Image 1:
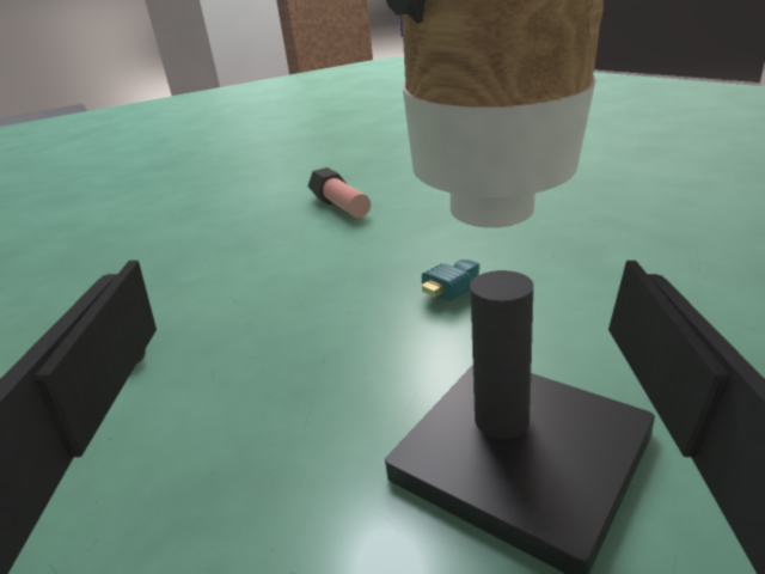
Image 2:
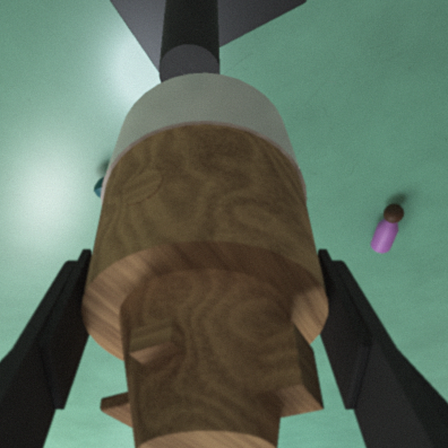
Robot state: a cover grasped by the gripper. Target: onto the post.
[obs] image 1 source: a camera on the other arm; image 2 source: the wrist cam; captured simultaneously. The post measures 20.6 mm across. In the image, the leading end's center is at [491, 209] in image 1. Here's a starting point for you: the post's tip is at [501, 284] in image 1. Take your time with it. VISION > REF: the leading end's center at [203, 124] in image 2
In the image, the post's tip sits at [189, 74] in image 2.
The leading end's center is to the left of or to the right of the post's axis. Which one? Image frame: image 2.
Right
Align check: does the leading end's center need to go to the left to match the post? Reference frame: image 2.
Yes
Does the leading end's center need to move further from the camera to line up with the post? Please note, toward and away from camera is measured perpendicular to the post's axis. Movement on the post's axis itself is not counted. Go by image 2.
Yes
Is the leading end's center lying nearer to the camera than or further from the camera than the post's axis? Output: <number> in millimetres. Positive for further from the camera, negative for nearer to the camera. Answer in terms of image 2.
-1.7
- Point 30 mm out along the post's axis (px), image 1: [501, 198]
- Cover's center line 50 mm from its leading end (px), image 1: [498, 28]
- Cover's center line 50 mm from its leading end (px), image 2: [204, 249]
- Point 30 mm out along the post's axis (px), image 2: [187, 132]
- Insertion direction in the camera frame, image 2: [0.00, -0.83, 0.56]
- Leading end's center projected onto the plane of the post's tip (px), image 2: [203, 70]
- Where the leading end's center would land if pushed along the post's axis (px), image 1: [492, 290]
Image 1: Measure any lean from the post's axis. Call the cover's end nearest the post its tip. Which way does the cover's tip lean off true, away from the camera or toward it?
Away
